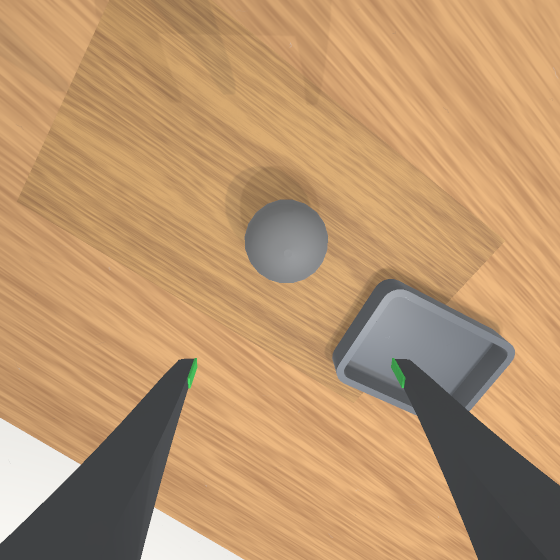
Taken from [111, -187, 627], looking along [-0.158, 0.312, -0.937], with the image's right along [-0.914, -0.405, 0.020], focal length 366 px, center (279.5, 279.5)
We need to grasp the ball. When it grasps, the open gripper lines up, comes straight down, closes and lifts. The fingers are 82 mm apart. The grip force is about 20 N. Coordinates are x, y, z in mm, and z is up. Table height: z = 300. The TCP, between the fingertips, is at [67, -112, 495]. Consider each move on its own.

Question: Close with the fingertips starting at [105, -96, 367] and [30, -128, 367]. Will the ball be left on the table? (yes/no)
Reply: yes

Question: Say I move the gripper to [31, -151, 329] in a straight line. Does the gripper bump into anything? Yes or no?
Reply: Yes

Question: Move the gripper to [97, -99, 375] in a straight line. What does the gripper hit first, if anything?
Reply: Nothing

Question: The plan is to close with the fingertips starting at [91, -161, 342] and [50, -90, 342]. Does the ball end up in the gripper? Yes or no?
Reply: Yes

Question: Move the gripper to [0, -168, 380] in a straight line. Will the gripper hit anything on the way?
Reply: No

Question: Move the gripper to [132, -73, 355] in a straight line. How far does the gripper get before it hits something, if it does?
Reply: All the way
